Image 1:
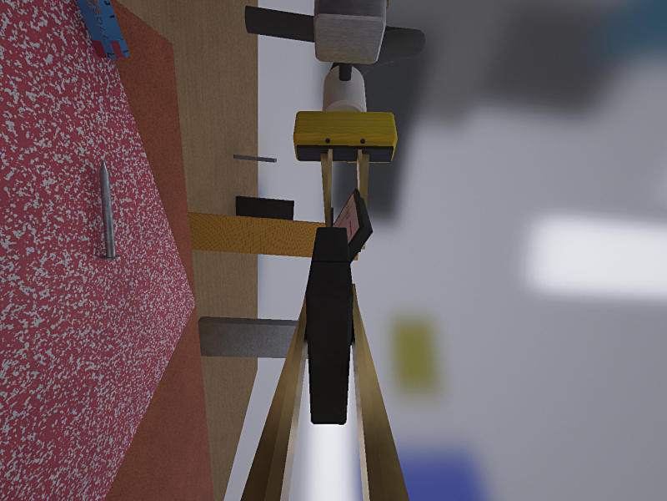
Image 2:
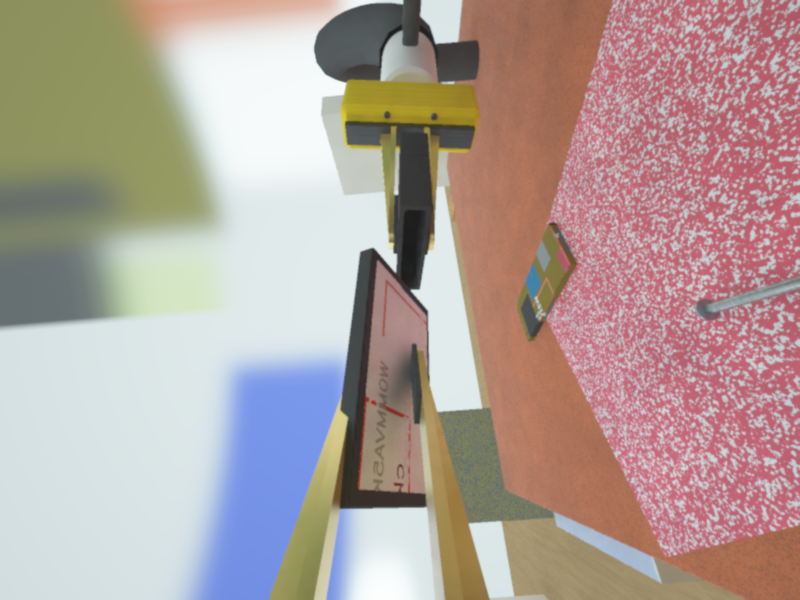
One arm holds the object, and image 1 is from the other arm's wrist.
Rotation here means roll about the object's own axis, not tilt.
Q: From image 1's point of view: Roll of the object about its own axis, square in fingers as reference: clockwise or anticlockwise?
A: Clockwise
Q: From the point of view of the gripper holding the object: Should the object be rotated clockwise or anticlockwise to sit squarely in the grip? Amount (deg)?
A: 29 degrees clockwise
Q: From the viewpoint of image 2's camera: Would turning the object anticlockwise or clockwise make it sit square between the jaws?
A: Clockwise
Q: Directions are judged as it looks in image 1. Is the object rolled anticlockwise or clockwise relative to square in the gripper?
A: Clockwise
